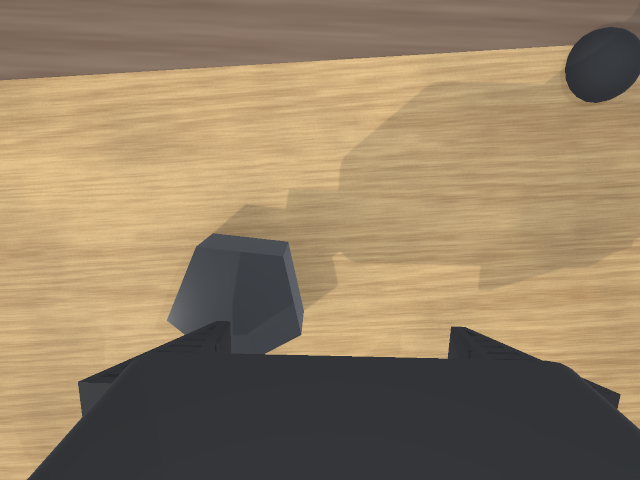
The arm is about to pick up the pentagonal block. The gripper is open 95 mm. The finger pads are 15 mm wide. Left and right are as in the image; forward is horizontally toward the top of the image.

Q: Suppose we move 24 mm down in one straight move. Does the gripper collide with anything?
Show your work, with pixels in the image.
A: Path of the gripper's tip: [340, 339] to [337, 316]
Height above the table: 36 mm to 12 mm
After 9 mm, a finger hits the pentagonal block at [231, 313].
Answer: Yes
